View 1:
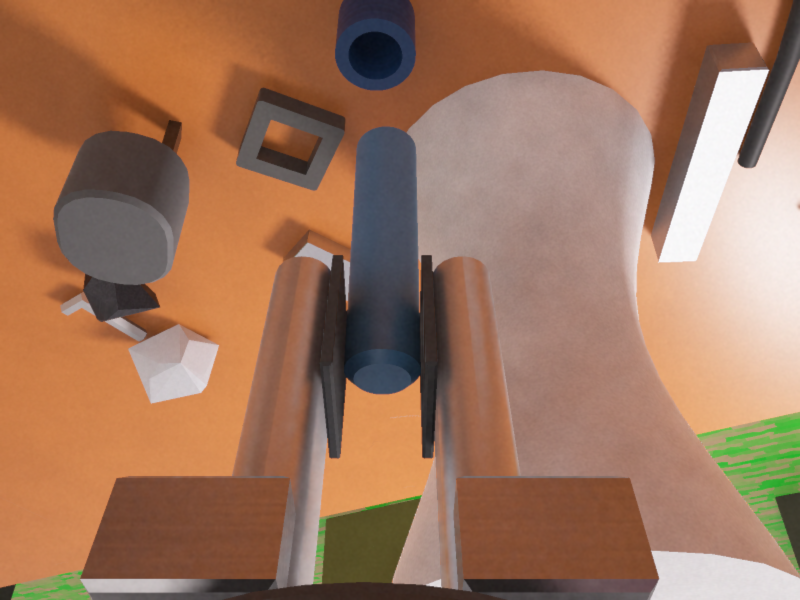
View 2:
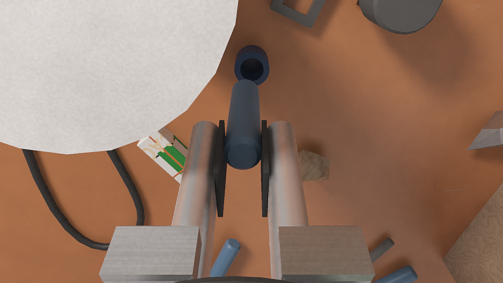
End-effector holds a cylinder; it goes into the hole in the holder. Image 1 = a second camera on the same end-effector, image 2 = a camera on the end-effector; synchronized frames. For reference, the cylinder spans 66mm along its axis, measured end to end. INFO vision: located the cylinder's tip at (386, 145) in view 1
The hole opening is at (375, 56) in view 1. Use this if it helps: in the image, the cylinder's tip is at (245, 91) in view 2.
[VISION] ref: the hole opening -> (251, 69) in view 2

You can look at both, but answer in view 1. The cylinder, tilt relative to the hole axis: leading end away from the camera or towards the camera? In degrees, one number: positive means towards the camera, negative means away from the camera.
0

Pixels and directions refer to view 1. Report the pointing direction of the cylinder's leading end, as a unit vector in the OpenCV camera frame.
[0.00, -0.78, 0.63]

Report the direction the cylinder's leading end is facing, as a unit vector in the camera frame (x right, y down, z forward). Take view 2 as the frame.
[0.00, -0.48, 0.88]

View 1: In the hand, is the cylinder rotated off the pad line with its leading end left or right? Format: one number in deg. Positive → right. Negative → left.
0

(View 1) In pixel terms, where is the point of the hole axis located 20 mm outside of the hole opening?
(373, 100)

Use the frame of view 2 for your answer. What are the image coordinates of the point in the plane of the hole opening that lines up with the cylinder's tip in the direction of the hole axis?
(246, 69)

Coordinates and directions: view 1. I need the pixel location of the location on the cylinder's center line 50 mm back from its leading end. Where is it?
(383, 310)

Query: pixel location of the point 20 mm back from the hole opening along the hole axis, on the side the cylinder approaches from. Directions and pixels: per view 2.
(251, 80)

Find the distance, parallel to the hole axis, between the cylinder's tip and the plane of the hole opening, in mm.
37.6 mm

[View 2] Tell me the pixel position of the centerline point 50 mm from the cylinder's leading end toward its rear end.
(243, 135)

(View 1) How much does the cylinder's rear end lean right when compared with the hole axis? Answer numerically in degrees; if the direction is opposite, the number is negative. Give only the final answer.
0

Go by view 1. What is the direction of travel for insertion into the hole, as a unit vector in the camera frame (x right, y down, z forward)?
[0.00, -0.78, 0.63]

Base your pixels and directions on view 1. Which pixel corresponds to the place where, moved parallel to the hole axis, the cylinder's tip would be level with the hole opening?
(388, 56)
